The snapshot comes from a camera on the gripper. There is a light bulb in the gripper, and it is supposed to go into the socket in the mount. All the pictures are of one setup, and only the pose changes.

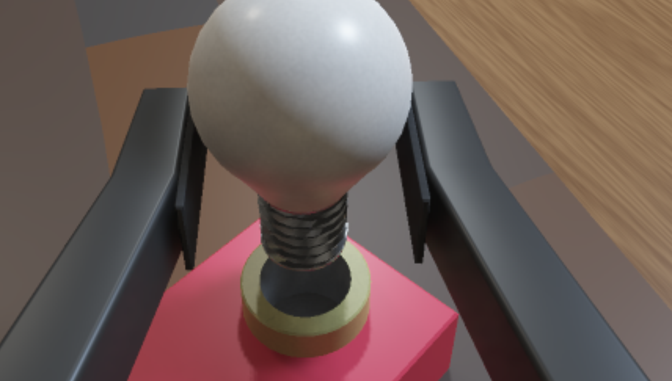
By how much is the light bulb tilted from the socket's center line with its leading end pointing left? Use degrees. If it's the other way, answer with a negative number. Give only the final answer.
0

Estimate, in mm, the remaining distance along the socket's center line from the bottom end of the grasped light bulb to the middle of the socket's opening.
6.7 mm

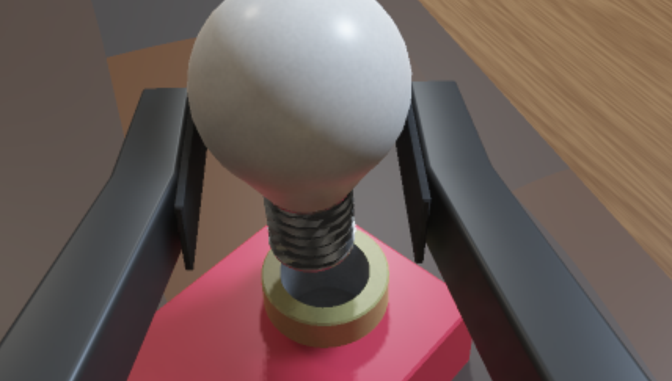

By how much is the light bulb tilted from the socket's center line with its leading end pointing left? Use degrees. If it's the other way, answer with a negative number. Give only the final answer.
-1

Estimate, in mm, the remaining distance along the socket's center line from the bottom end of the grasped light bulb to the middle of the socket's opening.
8.1 mm

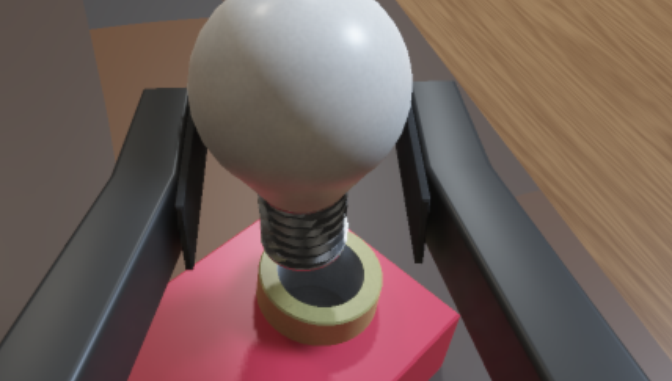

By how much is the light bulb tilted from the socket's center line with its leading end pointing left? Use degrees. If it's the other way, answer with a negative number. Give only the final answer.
-6

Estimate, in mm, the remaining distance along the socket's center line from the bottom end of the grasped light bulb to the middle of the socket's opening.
10.9 mm

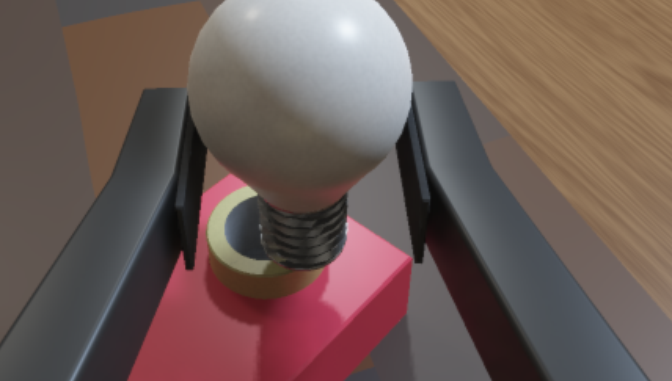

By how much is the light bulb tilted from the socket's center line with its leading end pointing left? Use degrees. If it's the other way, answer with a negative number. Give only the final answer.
0

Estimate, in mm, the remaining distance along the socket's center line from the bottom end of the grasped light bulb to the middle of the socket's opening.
5.7 mm
